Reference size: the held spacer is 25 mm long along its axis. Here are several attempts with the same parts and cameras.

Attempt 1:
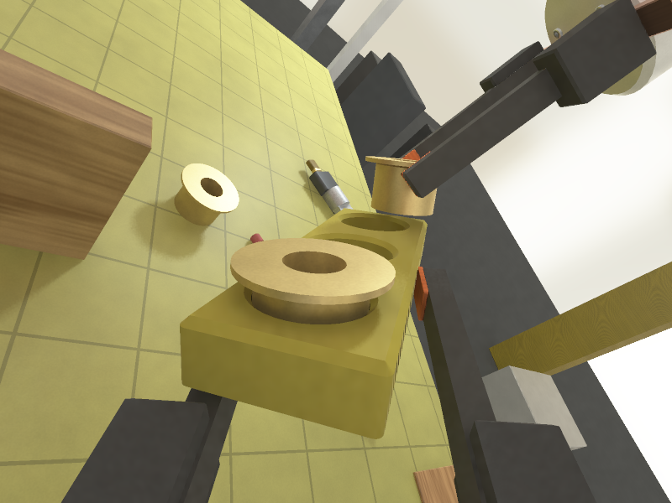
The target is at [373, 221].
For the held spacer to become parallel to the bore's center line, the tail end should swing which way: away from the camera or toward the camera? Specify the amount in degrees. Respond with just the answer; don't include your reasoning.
toward, 2°
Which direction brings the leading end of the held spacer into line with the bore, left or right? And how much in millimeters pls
left, 13.3 mm

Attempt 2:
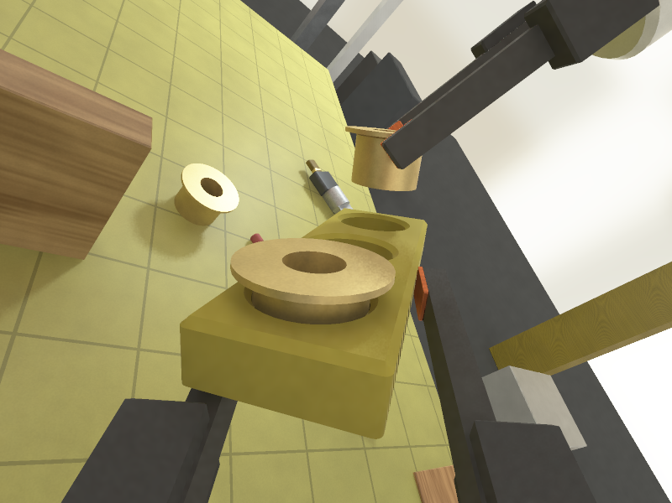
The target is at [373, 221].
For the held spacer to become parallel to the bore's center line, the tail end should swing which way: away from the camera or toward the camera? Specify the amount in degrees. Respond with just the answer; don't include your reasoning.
away, 2°
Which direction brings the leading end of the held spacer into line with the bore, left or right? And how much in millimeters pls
left, 2.5 mm

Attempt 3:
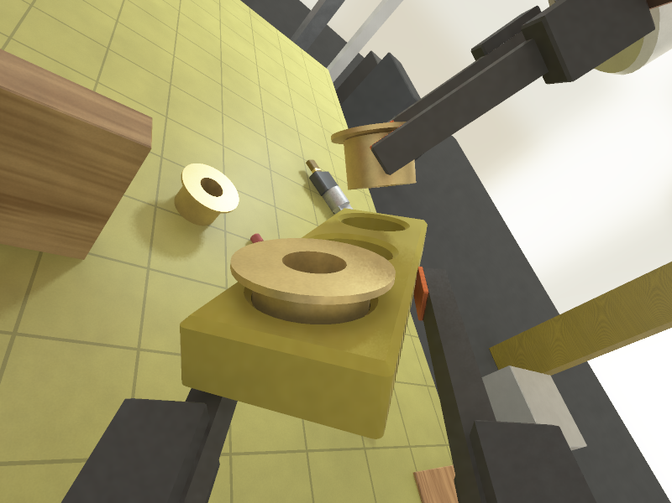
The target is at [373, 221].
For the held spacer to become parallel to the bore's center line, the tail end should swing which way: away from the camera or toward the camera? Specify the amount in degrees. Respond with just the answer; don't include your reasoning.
toward, 9°
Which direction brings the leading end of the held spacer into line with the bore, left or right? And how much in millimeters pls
left, 1.7 mm

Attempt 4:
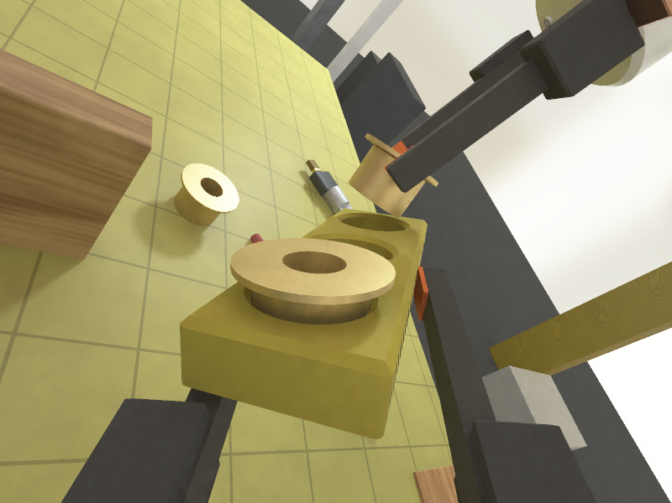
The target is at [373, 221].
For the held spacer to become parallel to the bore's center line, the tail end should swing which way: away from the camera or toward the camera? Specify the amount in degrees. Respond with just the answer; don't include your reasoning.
toward, 5°
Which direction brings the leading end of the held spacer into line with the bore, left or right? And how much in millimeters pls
right, 1.2 mm

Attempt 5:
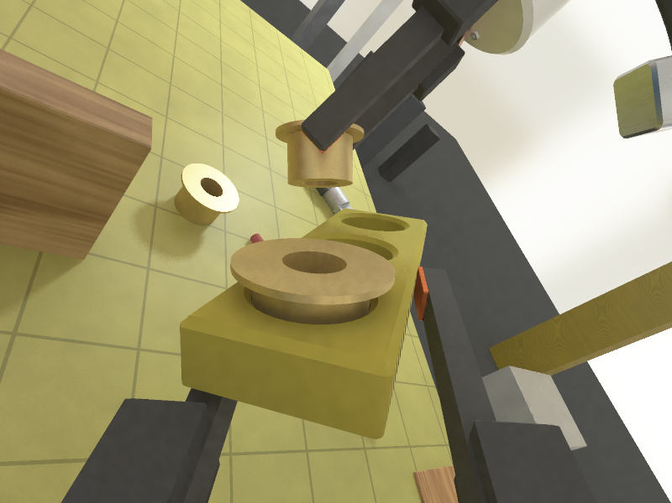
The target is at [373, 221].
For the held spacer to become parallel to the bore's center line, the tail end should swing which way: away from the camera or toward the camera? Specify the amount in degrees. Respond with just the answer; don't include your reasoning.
toward, 16°
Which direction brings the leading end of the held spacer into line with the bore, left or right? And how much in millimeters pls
right, 28.2 mm

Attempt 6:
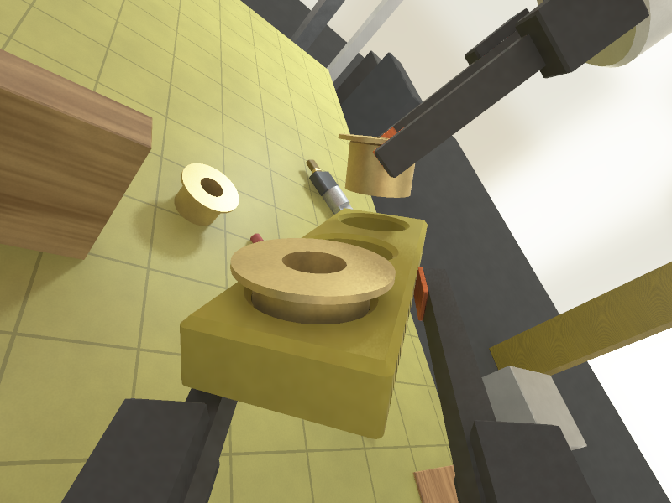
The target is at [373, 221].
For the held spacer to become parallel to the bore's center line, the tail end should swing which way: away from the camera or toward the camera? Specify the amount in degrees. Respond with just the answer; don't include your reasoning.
0°
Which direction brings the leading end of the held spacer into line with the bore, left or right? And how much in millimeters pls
0.0 mm

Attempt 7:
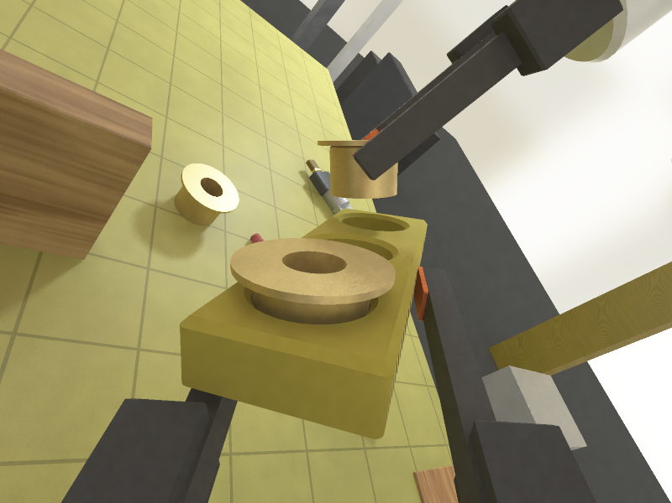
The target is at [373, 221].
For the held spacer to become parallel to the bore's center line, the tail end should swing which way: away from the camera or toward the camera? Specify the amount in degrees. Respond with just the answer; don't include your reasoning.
toward, 1°
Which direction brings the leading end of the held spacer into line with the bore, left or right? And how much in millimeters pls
right, 6.5 mm

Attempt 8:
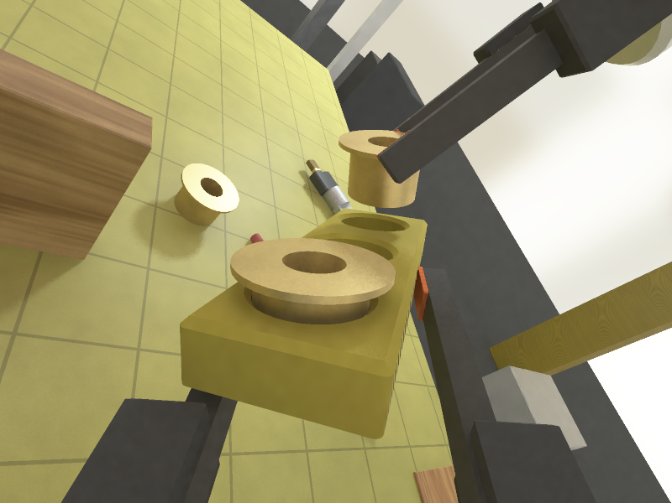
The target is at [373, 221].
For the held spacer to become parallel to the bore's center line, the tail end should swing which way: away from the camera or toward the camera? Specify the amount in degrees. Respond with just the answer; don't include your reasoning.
away, 13°
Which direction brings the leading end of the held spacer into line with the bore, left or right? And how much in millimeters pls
left, 2.0 mm
